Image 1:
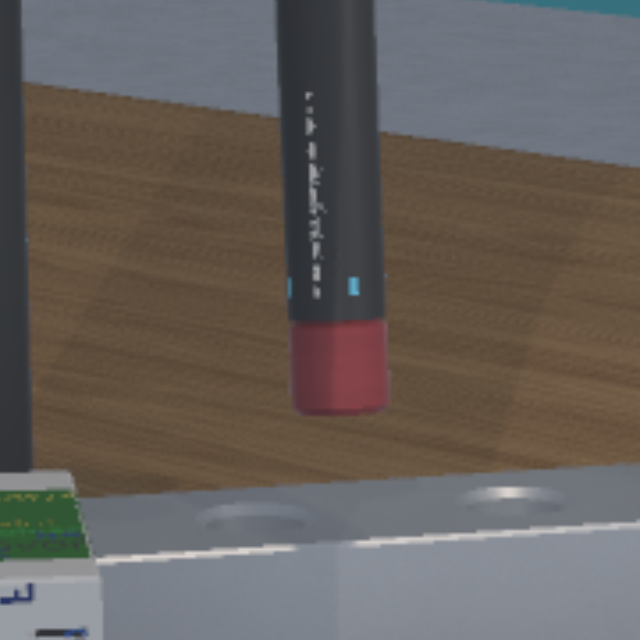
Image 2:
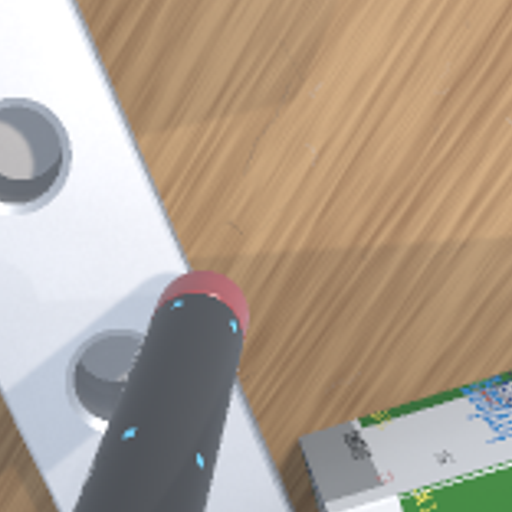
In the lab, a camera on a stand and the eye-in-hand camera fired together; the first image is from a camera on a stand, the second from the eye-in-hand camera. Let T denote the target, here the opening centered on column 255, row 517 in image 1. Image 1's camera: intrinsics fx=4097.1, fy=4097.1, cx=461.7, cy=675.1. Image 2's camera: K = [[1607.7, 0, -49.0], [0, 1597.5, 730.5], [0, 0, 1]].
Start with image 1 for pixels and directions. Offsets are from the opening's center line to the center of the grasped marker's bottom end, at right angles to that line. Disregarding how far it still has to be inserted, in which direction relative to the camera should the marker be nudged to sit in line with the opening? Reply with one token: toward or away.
away

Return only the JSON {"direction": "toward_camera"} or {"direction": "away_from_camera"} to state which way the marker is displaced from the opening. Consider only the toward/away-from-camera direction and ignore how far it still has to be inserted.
{"direction": "toward_camera"}

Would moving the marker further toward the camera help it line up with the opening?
No

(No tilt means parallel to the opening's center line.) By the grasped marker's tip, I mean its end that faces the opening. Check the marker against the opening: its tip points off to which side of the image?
Right

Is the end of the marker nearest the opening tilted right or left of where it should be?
right

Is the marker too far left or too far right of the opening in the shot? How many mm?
Right, 12 mm

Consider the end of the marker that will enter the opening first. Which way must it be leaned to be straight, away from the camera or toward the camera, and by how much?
Away from the camera, 9°
